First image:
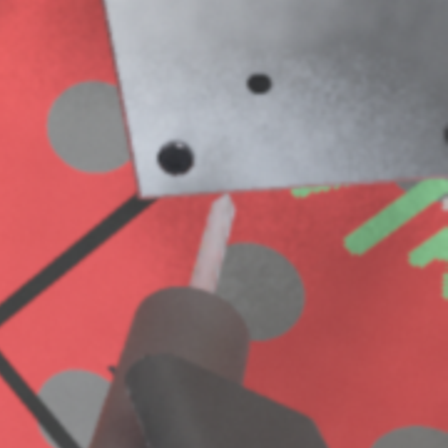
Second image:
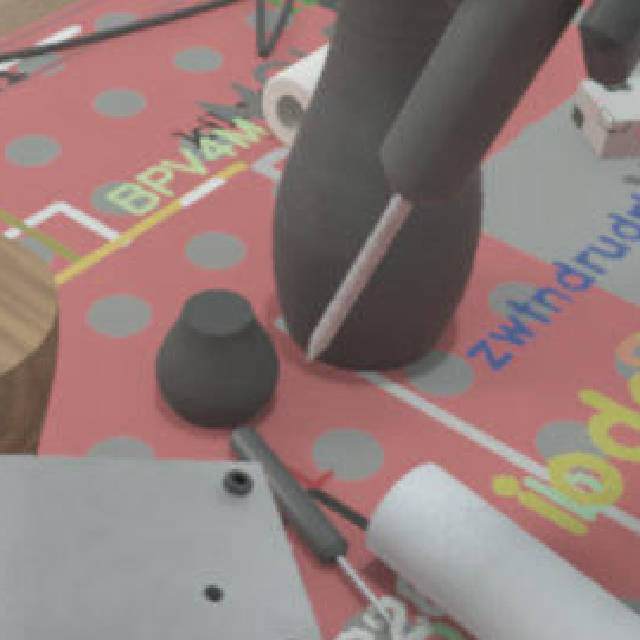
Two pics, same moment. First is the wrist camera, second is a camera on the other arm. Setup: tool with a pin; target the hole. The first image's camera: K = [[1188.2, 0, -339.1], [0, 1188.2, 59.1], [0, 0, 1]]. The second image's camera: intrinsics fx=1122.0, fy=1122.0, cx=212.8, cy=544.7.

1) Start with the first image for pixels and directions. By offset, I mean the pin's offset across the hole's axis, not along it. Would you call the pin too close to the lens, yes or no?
Yes
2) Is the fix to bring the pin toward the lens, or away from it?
Away from the lens, 0.7 mm.
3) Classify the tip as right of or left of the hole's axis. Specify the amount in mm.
left, 1.5 mm
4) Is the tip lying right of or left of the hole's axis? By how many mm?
left, 1.5 mm
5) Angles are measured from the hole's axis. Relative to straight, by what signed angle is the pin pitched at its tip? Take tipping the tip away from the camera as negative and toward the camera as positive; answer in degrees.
+7°
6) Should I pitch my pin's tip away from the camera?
Yes.
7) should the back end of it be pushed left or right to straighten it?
right
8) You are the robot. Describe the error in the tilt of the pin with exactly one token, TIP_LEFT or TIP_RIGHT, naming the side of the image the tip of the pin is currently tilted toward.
TIP_RIGHT
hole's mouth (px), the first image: [259, 84]
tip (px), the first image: [226, 194]
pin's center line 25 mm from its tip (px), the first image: [187, 345]
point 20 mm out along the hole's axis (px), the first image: [252, 135]
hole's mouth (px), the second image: [213, 594]
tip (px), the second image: [308, 360]
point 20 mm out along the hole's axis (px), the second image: [258, 487]
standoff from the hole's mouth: 40.2 mm
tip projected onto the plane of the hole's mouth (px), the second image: [208, 601]
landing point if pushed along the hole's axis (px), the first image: [245, 76]
